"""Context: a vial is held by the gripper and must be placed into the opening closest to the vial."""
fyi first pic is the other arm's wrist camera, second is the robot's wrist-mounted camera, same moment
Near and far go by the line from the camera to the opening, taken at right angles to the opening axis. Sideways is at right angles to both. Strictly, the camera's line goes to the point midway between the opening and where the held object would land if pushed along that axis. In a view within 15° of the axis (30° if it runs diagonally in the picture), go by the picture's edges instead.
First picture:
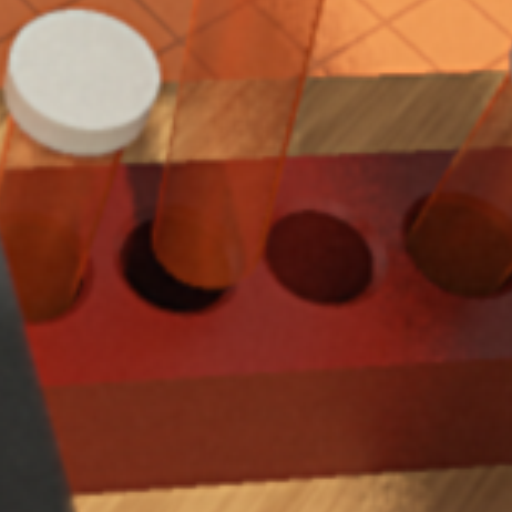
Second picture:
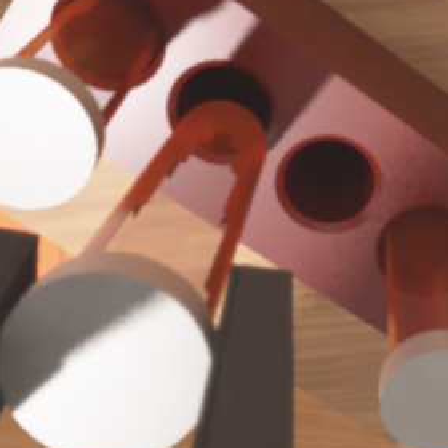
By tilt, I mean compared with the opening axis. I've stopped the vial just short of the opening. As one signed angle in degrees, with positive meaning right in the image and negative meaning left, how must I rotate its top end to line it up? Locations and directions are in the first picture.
7°
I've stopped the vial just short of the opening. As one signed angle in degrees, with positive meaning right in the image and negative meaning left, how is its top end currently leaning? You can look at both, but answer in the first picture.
-7°
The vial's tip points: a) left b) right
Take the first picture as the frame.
b
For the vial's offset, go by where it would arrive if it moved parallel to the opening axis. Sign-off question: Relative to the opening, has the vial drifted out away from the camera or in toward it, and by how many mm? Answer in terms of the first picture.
In toward the camera, 1.0 mm
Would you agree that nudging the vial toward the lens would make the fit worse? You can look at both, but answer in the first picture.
Yes
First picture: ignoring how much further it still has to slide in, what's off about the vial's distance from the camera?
it's too close
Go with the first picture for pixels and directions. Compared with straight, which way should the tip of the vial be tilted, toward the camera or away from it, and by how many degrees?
Away from the camera, 4°
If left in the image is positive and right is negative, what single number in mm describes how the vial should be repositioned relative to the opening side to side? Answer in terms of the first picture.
+4.0 mm
